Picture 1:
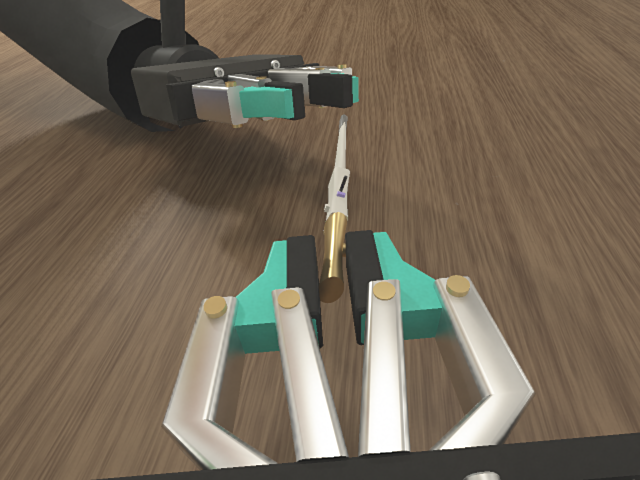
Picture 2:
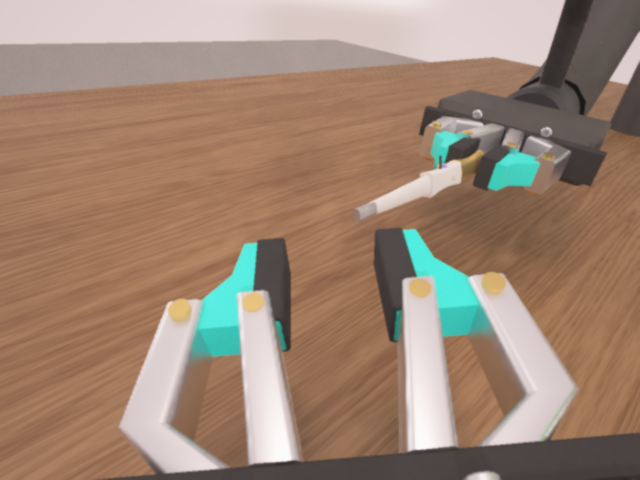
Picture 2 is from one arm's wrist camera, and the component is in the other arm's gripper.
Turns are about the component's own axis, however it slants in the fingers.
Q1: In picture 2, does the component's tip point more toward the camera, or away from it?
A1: toward

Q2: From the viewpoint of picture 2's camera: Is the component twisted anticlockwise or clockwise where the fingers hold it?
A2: anticlockwise
